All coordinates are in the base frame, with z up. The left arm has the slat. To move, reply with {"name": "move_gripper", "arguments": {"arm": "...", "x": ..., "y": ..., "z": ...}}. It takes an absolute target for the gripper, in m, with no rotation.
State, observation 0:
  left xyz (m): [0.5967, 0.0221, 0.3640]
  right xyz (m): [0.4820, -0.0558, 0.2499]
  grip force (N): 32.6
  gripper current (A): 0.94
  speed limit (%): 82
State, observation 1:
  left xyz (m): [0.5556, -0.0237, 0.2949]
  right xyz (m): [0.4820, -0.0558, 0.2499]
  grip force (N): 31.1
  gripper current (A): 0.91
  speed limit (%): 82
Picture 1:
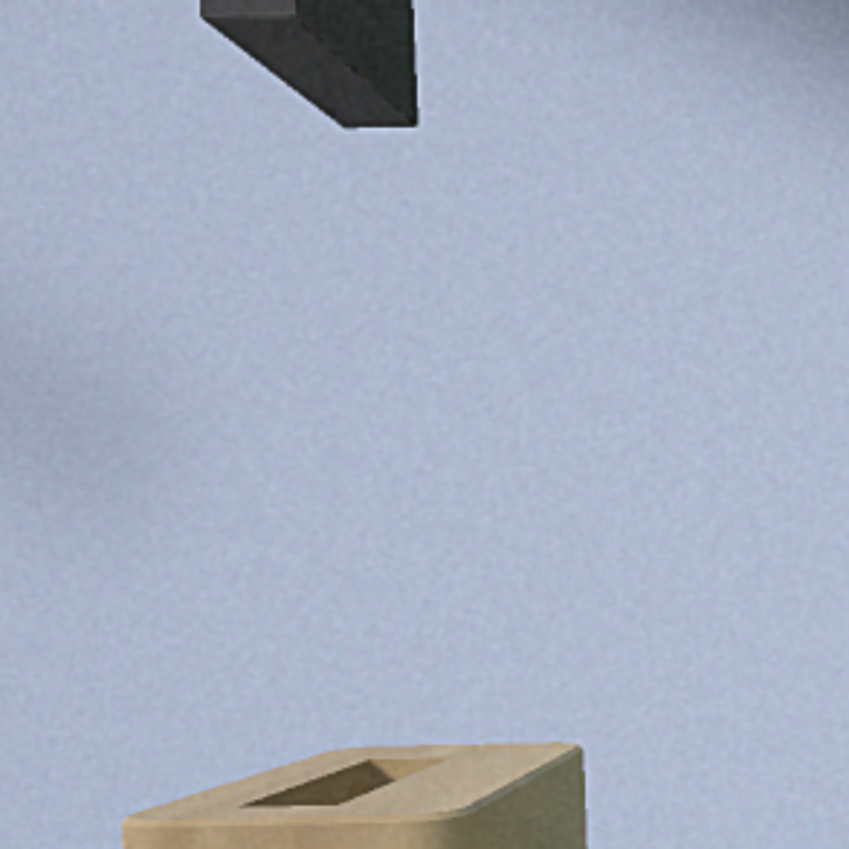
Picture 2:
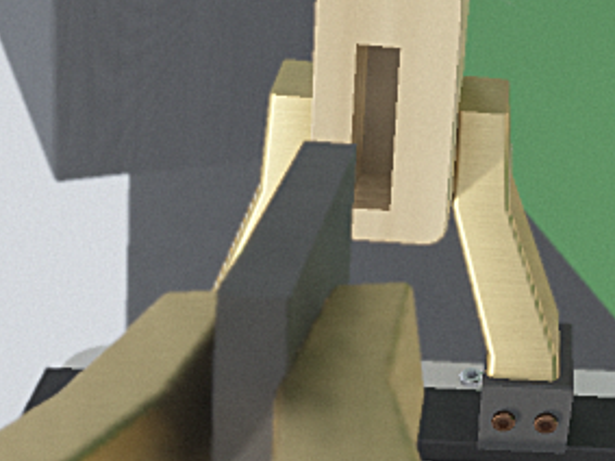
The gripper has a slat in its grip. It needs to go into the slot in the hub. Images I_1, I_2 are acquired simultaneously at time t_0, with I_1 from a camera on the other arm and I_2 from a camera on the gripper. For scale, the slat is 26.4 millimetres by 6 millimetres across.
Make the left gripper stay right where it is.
{"name": "move_gripper", "arguments": {"arm": "left", "x": 0.5556, "y": -0.0237, "z": 0.2949}}
